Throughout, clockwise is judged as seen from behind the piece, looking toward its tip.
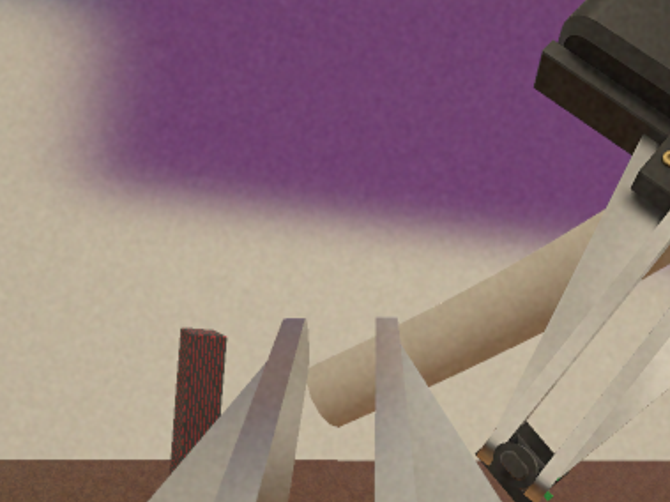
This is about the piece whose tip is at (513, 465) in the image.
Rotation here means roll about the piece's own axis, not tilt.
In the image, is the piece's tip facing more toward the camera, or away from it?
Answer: toward
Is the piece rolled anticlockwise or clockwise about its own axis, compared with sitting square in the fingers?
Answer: anticlockwise
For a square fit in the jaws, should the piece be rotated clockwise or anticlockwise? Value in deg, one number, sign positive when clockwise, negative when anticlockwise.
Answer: 12
